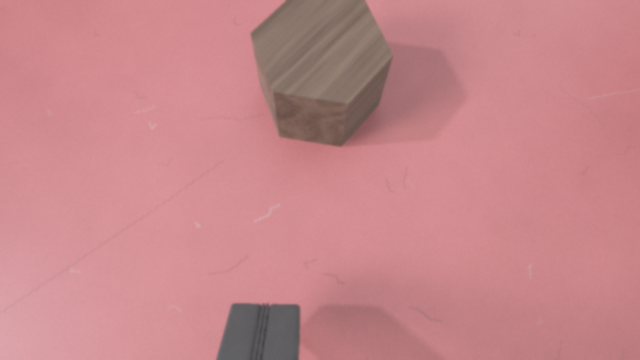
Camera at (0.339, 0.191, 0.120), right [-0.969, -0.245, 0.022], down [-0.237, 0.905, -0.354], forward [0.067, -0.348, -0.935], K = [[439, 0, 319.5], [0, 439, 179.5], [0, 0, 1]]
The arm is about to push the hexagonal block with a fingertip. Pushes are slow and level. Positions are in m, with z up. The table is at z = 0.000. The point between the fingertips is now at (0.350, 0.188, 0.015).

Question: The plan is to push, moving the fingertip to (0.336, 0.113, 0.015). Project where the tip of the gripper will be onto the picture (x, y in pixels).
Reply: (388, 67)

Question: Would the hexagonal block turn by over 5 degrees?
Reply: Yes.

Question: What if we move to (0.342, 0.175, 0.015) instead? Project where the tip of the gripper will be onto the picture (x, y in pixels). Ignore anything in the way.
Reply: (312, 275)
